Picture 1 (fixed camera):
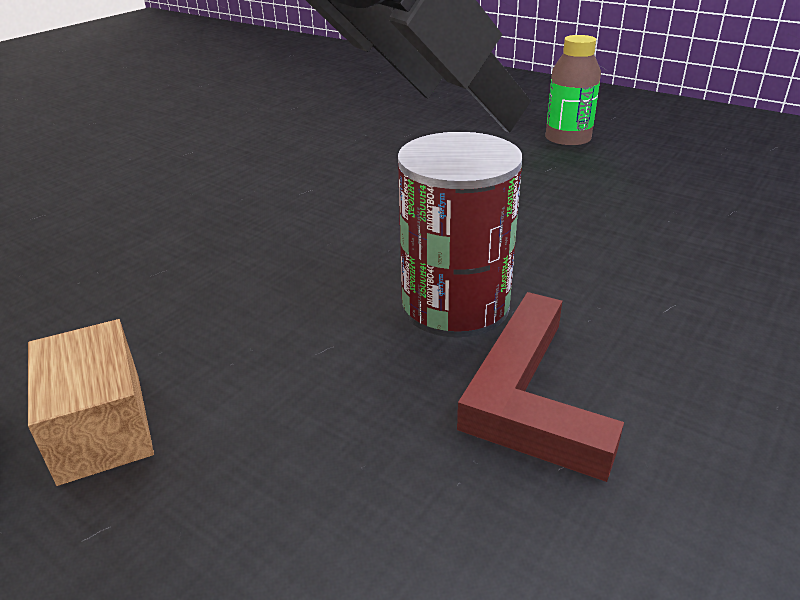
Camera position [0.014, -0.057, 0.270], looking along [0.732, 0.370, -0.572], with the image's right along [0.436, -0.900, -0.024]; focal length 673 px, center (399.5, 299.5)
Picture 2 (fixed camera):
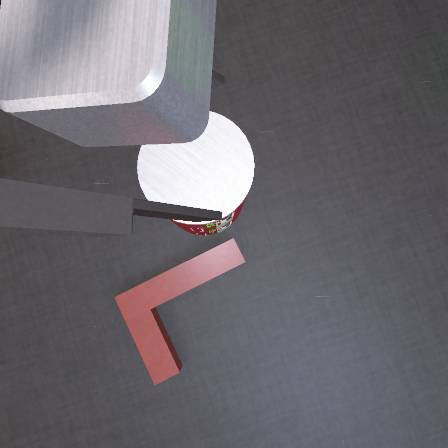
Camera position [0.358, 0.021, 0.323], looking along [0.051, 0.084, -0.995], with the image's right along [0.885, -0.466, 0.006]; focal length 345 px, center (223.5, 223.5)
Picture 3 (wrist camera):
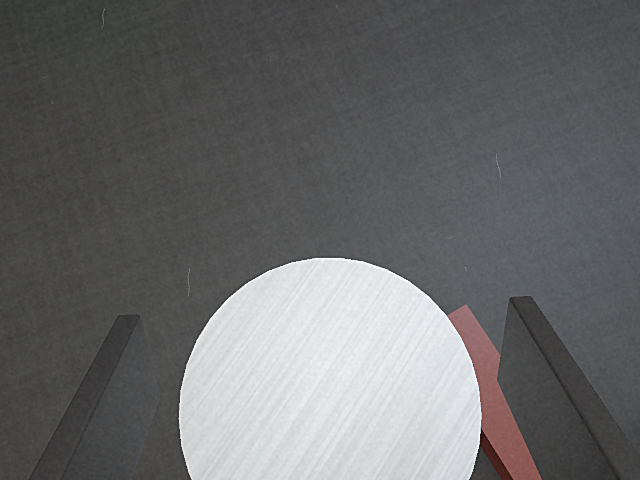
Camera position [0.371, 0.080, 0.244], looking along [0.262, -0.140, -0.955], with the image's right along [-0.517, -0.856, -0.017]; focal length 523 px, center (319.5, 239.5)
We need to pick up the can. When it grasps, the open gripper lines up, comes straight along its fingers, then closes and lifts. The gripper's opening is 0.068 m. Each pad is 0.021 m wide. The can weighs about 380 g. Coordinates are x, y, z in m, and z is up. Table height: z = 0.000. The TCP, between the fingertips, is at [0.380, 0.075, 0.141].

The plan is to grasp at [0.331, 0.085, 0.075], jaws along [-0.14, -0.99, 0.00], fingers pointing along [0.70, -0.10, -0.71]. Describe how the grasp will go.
It slips out as the fingers close.
